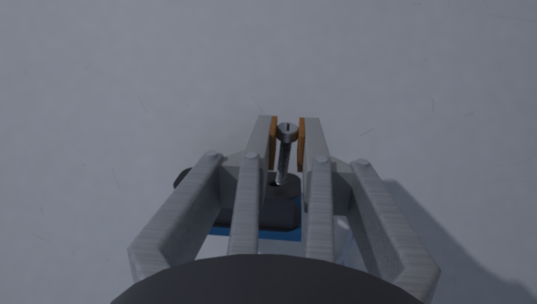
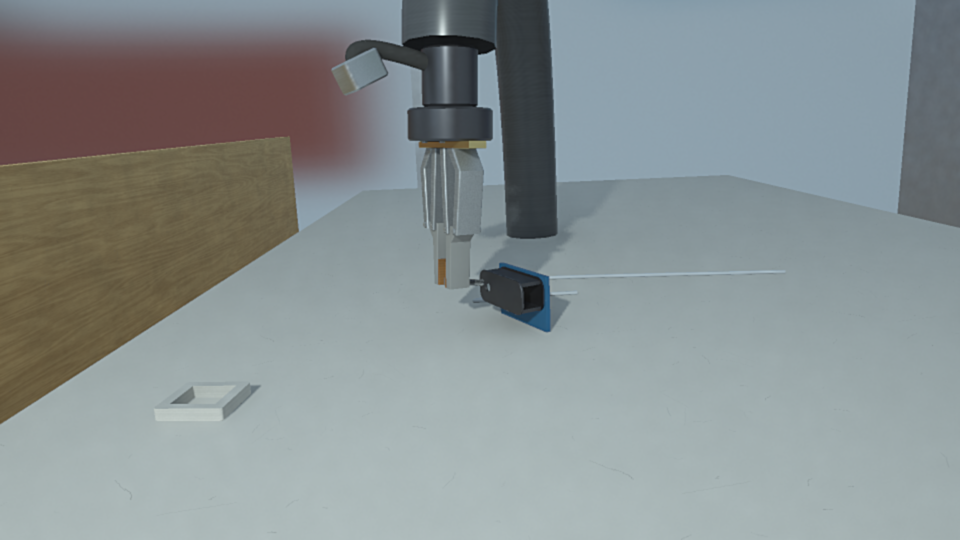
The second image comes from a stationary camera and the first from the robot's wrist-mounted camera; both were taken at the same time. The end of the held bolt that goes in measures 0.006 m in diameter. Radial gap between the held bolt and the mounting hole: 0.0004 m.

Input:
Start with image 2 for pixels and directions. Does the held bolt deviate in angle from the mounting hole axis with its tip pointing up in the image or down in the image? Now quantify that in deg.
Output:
down, 11°

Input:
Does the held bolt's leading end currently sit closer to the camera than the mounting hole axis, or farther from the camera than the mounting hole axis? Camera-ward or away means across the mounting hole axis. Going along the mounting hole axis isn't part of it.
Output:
farther

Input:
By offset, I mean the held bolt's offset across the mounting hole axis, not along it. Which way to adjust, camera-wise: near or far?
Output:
Near.

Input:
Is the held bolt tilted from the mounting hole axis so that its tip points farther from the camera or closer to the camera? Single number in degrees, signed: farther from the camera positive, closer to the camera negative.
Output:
-1
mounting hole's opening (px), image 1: [274, 183]
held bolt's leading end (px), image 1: [280, 182]
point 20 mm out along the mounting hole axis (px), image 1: [276, 151]
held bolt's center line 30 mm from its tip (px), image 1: [286, 136]
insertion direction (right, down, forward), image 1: [-0.03, 0.92, 0.40]
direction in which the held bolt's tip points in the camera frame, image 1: [-0.08, 0.83, 0.55]
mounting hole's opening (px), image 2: [487, 287]
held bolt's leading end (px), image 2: [482, 282]
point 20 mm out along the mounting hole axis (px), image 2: [468, 290]
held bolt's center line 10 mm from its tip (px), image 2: [472, 282]
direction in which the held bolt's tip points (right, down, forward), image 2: [0.90, 0.04, 0.44]
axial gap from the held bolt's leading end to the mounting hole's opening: 3 mm
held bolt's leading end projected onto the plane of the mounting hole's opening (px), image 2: [485, 282]
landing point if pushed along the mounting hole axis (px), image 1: [280, 187]
